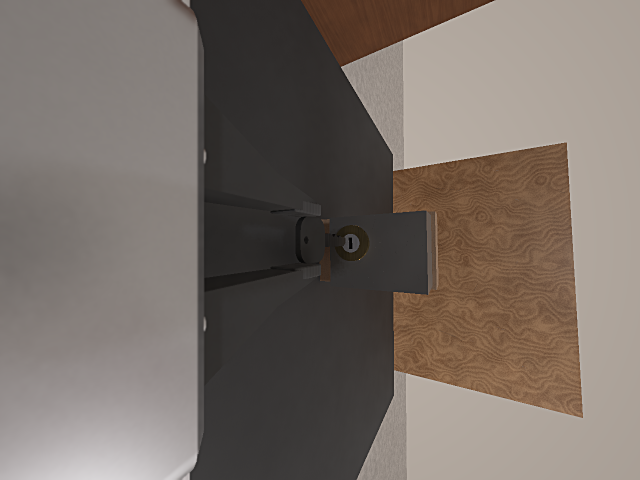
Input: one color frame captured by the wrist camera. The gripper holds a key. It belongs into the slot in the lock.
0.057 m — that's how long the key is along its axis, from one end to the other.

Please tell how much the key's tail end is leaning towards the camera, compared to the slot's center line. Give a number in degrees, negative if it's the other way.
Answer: 0

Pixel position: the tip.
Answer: (344,240)

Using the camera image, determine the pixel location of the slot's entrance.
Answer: (350,243)

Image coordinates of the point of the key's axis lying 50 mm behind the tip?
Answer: (305,240)

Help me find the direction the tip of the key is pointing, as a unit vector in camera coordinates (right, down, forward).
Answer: [0.50, 0.00, 0.87]

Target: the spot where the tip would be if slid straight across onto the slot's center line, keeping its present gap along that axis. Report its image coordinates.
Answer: (343,243)

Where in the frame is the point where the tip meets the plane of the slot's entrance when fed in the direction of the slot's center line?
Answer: (351,240)

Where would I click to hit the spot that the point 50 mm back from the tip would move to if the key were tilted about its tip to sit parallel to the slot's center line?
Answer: (305,240)
